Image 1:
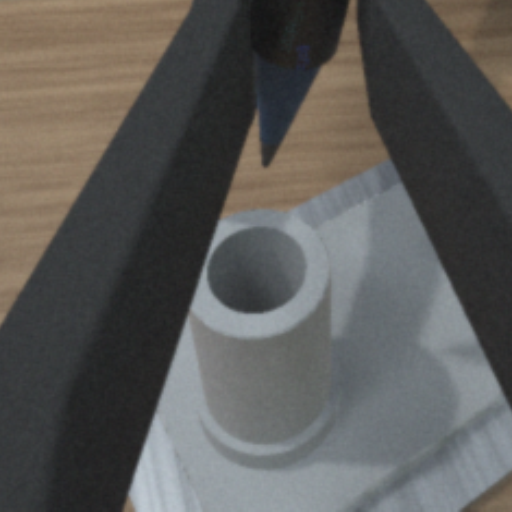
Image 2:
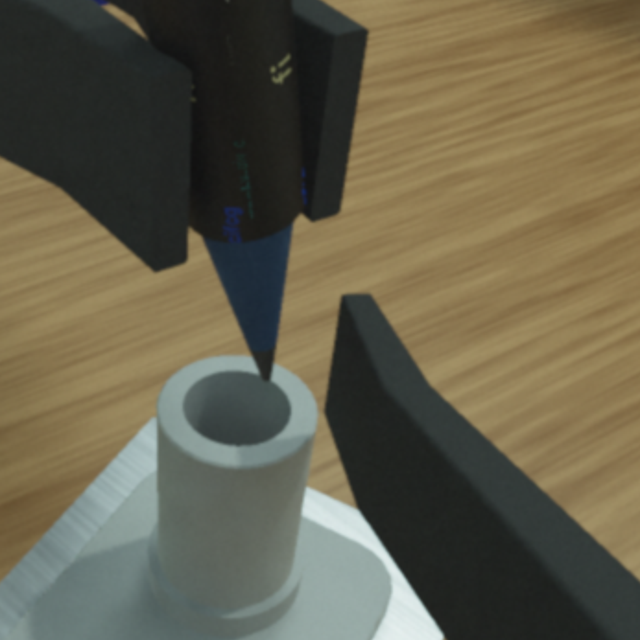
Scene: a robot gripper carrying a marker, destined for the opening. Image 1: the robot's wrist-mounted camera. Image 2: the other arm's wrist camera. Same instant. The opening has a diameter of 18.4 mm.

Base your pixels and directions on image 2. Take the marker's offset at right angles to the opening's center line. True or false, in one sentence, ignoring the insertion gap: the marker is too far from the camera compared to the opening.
False, it is not too far from the camera.
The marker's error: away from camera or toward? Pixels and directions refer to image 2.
Toward the camera.
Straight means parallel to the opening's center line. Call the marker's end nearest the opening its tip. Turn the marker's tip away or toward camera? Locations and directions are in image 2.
toward
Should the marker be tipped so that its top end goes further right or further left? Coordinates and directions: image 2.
right
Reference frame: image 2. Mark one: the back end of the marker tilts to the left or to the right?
left
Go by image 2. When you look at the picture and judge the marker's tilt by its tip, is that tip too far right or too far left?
The tip is too far right.
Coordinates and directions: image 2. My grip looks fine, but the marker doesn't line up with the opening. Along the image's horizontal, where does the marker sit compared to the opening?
To the right of it.
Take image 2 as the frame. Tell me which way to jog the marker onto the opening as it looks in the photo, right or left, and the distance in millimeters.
Left, 4 millimeters
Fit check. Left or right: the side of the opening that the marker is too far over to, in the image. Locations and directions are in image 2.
Right
